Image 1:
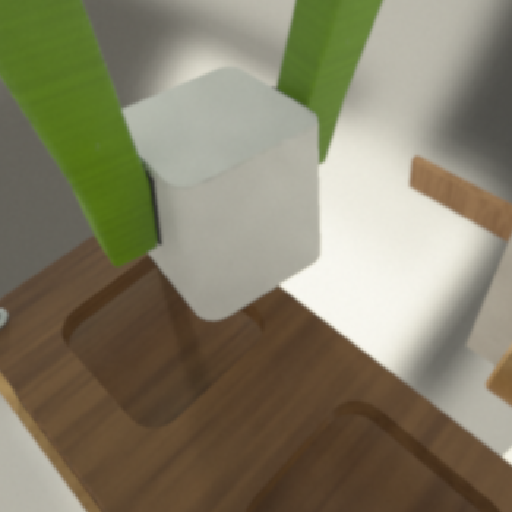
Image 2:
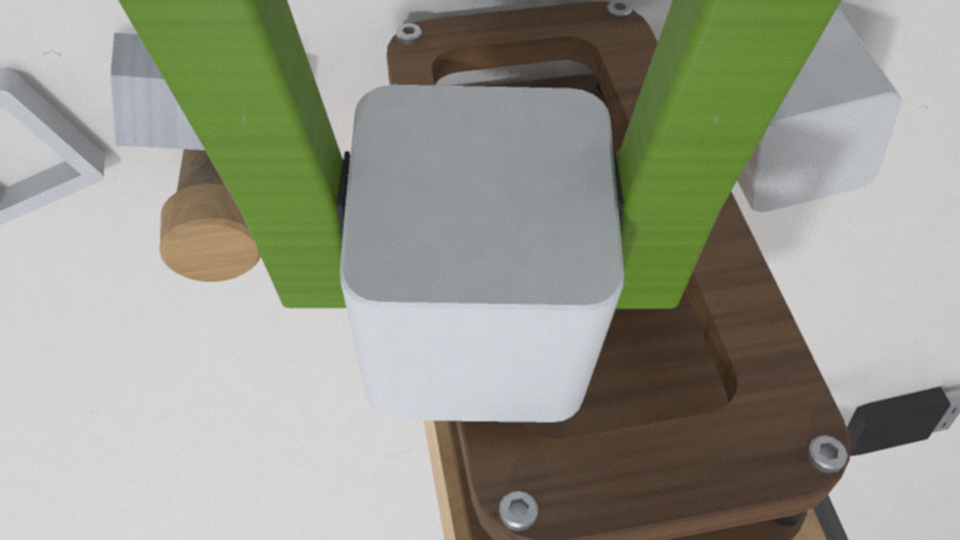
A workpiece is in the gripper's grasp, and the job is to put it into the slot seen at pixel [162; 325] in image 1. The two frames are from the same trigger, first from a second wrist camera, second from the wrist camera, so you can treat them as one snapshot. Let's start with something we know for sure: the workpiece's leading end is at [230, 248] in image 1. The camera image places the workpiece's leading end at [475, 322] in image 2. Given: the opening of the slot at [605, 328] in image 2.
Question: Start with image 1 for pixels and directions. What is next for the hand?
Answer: Tilt the workpiece's tail end 4.3 degrees right and 6.3 degrees toward the camera, pivoting on its leading end. Roll it 11.0 degrees counterclockwise, as seen from its tail end. Shift the workpiece 17.2 mm left and 12.8 mm toward the camera. Then push it straight in.
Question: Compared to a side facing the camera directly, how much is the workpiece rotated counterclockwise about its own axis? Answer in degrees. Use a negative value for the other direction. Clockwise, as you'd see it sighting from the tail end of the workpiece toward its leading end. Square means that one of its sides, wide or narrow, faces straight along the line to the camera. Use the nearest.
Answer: +26.5
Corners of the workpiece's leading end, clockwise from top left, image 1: [141, 242], [247, 187], [327, 255], [209, 327]
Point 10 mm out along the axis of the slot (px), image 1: [156, 300]
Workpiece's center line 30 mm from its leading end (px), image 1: [212, 141]
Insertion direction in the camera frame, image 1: [0.05, 0.70, 0.71]
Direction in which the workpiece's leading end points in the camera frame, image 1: [0.13, 0.76, 0.63]
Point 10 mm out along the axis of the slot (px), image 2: [613, 291]
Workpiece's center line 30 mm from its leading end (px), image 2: [481, 212]
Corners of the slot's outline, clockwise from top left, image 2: [477, 259], [675, 230], [750, 406], [522, 445]
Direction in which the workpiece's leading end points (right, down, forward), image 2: [-0.03, 0.50, 0.87]
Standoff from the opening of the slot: 7.5 mm
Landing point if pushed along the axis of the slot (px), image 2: [474, 349]
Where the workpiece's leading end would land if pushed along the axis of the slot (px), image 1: [231, 268]
